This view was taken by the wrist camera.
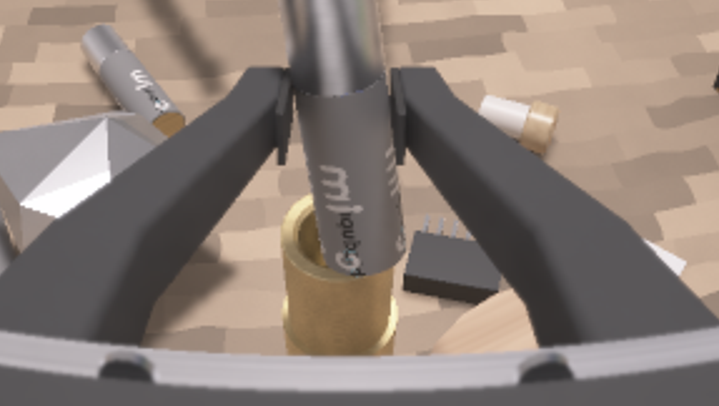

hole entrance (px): [338, 232]
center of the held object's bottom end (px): [364, 250]
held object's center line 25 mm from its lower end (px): [350, 156]
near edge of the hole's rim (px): [337, 265]
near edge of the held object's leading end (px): [363, 277]
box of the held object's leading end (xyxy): [323, 225, 406, 277]
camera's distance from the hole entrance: 19.3 cm
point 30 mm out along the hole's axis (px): [337, 152]
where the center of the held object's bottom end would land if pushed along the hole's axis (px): [363, 278]
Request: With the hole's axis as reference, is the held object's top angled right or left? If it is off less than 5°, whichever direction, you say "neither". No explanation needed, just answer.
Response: left
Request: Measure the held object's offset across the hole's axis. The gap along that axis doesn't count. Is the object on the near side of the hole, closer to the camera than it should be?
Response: Yes
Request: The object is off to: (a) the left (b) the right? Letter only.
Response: b
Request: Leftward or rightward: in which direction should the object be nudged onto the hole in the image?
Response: Leftward
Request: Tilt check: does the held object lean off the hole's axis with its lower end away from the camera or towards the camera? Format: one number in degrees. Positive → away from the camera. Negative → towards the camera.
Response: -17.2
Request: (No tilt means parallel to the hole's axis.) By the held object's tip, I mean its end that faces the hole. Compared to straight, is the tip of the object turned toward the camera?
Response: Yes
